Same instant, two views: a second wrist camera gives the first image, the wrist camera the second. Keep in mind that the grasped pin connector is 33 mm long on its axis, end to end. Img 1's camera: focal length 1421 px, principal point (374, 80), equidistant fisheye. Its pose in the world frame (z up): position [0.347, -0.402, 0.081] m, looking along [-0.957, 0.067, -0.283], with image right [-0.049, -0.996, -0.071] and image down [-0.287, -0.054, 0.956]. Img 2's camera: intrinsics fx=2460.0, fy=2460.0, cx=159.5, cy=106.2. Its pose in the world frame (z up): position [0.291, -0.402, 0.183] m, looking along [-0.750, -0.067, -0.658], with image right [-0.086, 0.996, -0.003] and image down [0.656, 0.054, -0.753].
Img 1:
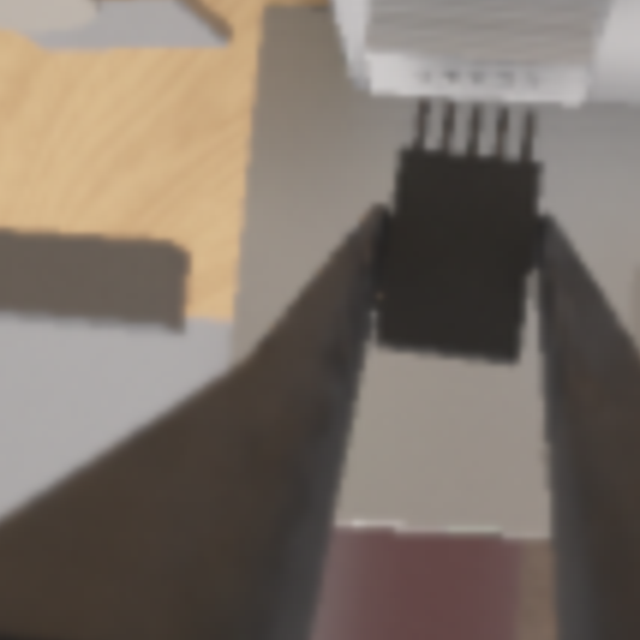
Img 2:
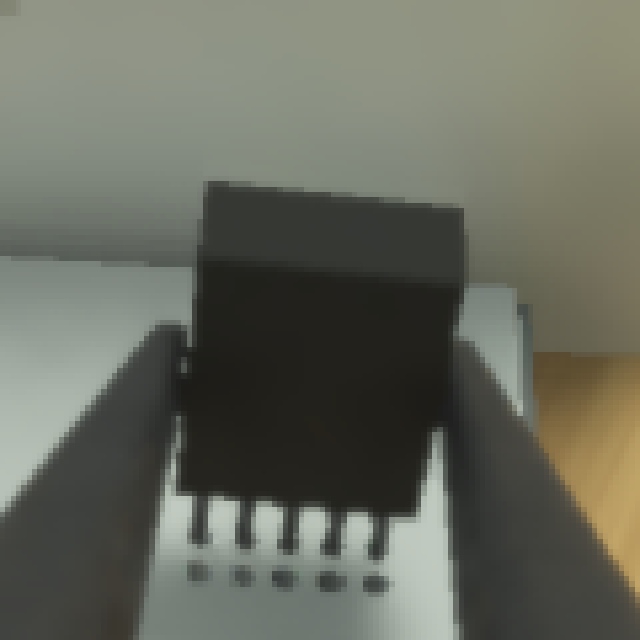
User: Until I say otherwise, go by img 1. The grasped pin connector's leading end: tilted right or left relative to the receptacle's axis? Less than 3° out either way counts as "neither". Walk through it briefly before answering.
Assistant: Leading end at (477, 108)
30 mm back along its center line: (448, 335)
If it were straight, that would be at (464, 336)
The difference has a component of 15.7 px left
At about 7.89 px/mm, that's 15.7 / 7.89 = 2.0 mm
Its rear end leans asin(2.0 / 30) = 4° that way, so its leading end points right
Final answer: right
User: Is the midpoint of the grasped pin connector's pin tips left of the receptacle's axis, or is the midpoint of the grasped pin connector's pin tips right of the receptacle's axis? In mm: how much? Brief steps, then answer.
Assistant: Leading end at (477, 108), receptacle at (478, 79)
Gap along the axis ≈ 4.0 mm
Pushed straight in, it lands at (479, 79)
Its miss has a component of 0.8 px right
Scale that way ≈ 7.56 px/mm
Offset = 0.8 / 7.56 = 0.1 mm
Final answer: right, 0.1 mm
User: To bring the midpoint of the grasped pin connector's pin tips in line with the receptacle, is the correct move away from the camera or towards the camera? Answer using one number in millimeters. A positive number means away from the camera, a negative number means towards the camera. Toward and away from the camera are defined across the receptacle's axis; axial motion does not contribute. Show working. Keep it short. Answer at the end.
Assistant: Img 1: leading end at (477, 108), receptacle at (478, 79)
Img 2: leading end at (288, 527), receptacle at (287, 559)
Let g be the gap along the axis, d the offset away from img 1's camera, and s the offset to the right in img 1
s ≈ 0.1 mm
In img 1 it looks 3.8 mm out along the axis: 0.96 g + 0.29 d = 3.8
In img 2 it looks 2.4 mm out along the axis: 0.62 g + 0.78 d = 2.4
Solving: g = 4.0 mm, d = -0.1 mm
Final answer: 0.1
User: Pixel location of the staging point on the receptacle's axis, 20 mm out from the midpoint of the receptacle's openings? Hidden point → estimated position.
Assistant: (470, 228)
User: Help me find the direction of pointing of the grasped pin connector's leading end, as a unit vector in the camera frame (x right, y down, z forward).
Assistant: [0.14, -0.95, 0.28]
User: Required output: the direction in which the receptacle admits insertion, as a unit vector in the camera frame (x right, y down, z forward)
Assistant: [0.07, -0.96, 0.28]
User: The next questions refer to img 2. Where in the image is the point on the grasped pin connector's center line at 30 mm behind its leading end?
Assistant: (329, 256)
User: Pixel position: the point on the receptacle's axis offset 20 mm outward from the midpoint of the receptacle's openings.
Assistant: (296, 389)
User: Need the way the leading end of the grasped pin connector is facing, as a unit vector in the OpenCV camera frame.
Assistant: [-0.06, 0.75, 0.66]
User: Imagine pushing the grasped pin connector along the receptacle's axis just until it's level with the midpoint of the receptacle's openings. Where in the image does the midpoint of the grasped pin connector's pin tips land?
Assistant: (286, 560)
